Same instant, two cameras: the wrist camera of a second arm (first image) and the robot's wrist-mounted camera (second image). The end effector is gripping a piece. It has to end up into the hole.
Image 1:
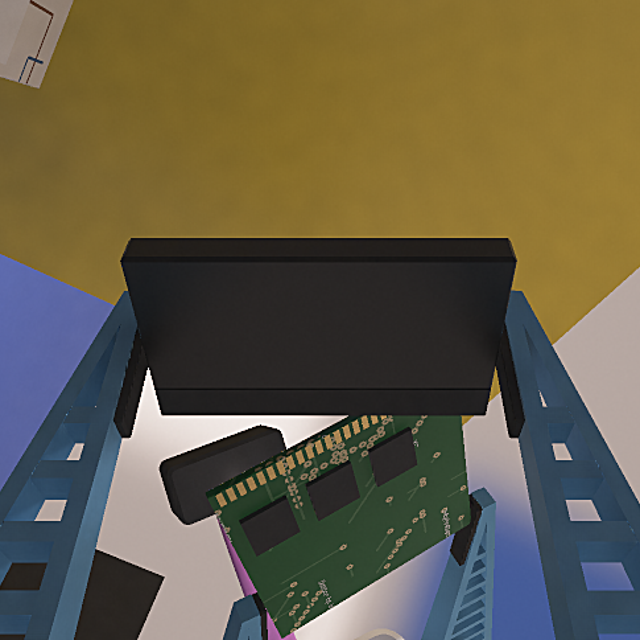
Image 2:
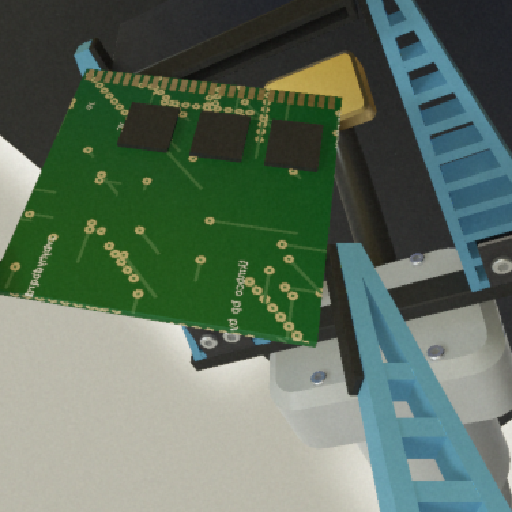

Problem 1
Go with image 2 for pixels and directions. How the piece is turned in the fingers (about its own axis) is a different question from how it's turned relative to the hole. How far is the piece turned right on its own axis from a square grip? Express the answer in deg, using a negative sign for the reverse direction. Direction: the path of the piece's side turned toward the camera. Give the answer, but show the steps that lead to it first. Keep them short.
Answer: Across its leading end, its midline runs from (90, 71) to (338, 99)
Square in the fingers, that would run from (90, 70) to (338, 100)
So it's rolled about 1° left
=> -1
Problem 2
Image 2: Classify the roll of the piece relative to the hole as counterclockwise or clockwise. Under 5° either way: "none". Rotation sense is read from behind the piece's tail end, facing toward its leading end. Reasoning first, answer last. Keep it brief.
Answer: Across its leading end, its midline runs from (90, 71) to (338, 99)
Matched to the hole, that would run from (110, 116) to (332, 47)
So it's rolled about 28° clockwise
=> Clockwise
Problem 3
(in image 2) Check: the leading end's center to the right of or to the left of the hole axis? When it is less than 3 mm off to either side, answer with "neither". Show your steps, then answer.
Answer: Leading end at (211, 84), hole at (223, 65)
Gap along the axis ≈ 6.8 mm
Pushed straight in, it lands at (211, 66)
Its miss has a component of 11.5 px left
Scale that way ≈ 4.71 px/mm
Offset = 11.5 / 4.71 = 2.4 mm
=> neither
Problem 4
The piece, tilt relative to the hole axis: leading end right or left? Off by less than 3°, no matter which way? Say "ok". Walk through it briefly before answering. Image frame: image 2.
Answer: Leading end at (211, 84)
50 mm back along its center line: (157, 279)
If it were straight, that would be at (204, 269)
The difference has a component of 47.0 px left
At about 6.14 px/mm, that's 47.0 / 6.14 = 7.7 mm
Its tail end leans asin(7.7 / 50) = 9° that way, so its leading end points right
=> Right
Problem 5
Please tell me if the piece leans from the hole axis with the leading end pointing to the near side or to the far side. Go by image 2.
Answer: Near side
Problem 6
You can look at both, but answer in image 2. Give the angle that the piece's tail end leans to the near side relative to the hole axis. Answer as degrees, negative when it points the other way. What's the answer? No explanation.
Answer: -4
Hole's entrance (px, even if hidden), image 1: (323, 404)
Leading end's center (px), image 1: (336, 425)
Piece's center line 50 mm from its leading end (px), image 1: (374, 560)
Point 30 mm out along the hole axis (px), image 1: (326, 500)
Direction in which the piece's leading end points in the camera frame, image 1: [-0.17, -0.75, -0.64]
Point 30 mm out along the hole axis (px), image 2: (221, 158)
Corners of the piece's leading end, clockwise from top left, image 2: (89, 68), (339, 96), (337, 102), (90, 74)
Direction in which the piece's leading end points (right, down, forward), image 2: [0.21, -0.79, 0.58]
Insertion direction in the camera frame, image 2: [0.06, -0.75, 0.65]
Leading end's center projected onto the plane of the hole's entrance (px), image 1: (336, 400)
